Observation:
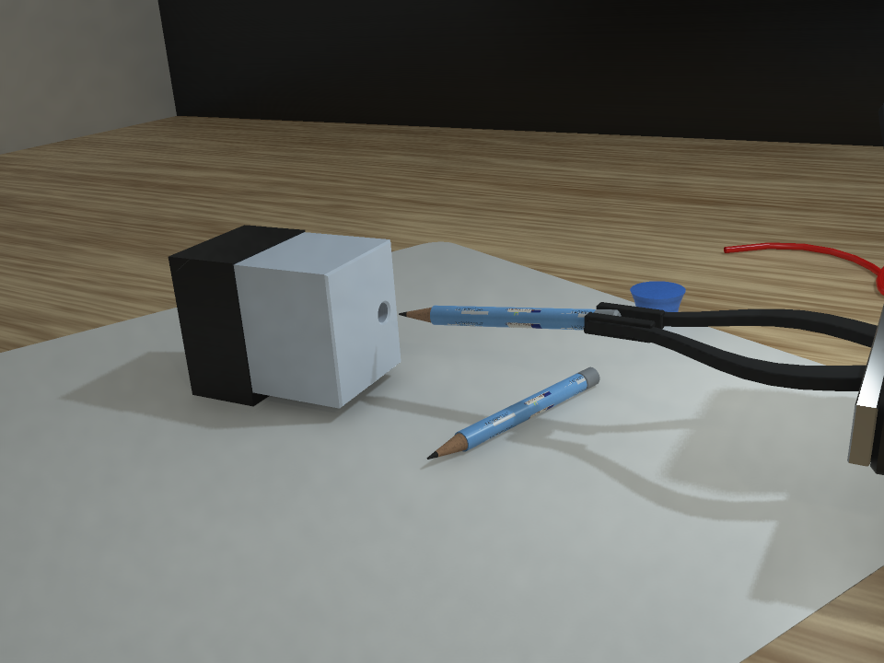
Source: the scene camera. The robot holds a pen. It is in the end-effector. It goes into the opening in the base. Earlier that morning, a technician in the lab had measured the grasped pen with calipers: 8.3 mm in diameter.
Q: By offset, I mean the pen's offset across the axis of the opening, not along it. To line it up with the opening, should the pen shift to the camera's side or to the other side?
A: the other side
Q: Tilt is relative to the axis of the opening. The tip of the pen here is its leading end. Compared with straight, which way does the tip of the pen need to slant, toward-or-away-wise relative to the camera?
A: Toward the camera
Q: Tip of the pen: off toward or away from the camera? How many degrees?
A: Away, 2°
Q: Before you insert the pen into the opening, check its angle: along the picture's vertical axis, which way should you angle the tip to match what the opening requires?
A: Up
